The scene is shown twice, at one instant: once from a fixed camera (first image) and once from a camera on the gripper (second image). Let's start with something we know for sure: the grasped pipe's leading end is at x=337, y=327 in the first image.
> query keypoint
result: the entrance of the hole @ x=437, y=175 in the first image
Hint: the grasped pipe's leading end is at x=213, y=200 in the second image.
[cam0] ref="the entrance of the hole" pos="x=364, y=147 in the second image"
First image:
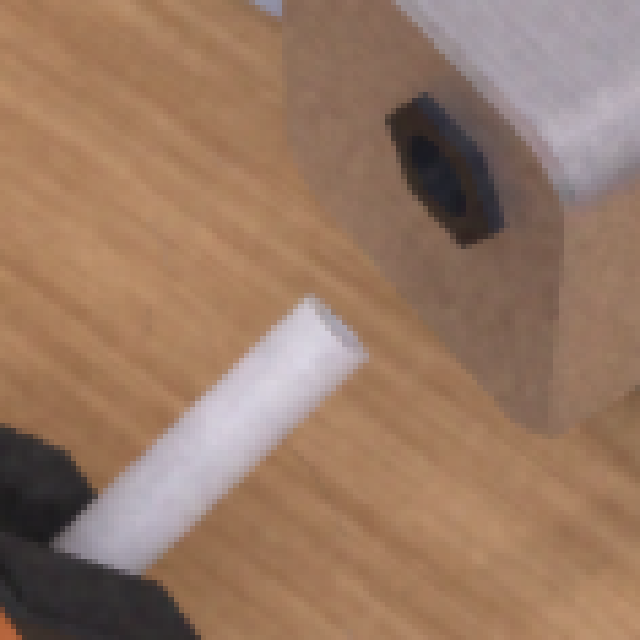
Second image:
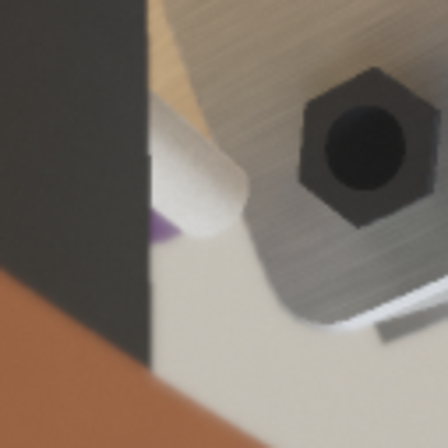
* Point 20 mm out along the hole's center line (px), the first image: x=289, y=265
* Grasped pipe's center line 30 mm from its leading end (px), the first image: x=138, y=518
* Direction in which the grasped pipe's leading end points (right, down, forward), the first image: [0.71, -0.70, -0.13]
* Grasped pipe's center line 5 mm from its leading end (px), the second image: x=186, y=178
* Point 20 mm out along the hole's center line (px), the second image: x=291, y=146
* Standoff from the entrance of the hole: 21.2 mm
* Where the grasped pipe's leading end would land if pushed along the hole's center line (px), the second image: x=298, y=197
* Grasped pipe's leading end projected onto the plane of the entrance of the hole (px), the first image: x=496, y=229
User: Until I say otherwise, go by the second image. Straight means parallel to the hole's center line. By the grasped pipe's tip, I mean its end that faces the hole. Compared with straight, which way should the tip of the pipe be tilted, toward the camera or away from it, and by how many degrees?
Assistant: Away from the camera, 12°
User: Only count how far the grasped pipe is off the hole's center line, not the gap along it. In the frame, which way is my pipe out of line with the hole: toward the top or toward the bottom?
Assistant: bottom
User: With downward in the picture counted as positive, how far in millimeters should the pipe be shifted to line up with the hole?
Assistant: -5.9 mm
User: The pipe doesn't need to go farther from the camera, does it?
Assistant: No, it doesn't.
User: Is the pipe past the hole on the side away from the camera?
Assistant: Yes
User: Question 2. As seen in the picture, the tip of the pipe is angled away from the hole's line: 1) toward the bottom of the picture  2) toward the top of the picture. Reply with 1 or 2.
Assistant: 1
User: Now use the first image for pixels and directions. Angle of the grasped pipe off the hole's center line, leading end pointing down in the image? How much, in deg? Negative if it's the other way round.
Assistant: -12
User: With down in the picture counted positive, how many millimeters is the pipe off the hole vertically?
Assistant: 8.3 mm
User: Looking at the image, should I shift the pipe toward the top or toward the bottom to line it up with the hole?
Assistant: Shift it toward the top of the image.
